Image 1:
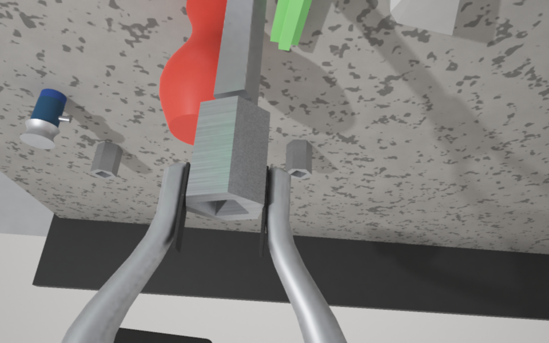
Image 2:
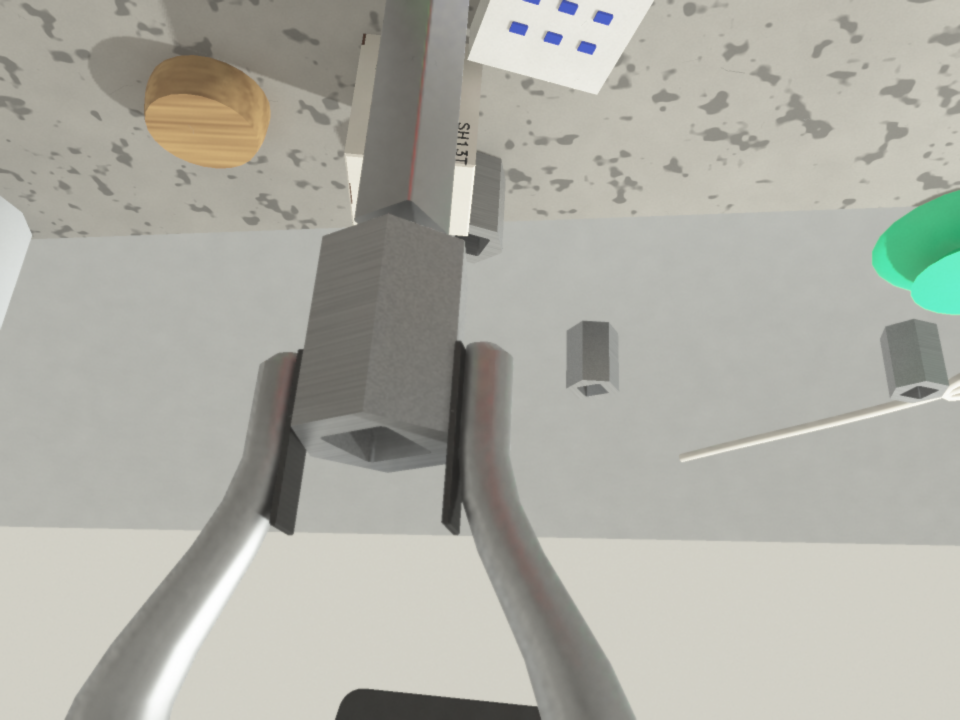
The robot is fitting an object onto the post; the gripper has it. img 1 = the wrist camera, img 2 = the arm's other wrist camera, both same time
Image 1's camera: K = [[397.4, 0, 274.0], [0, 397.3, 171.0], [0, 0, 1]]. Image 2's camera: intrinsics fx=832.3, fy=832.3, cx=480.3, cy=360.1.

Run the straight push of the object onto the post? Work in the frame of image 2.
Yes. It's lined up and straight, so push it straight on.
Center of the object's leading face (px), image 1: (234, 117)
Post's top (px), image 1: (235, 102)
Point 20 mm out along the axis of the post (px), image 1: (230, 150)
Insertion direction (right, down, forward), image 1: [0.05, -0.90, 0.43]
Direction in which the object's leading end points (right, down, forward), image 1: [0.05, -0.90, 0.43]
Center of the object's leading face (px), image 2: (398, 259)
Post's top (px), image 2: (401, 228)
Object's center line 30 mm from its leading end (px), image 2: (379, 418)
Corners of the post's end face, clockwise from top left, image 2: (351, 218), (409, 198), (451, 236), (394, 254)
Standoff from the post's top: 7 mm
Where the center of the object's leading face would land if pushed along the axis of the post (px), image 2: (401, 227)
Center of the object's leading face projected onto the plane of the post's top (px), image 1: (235, 102)
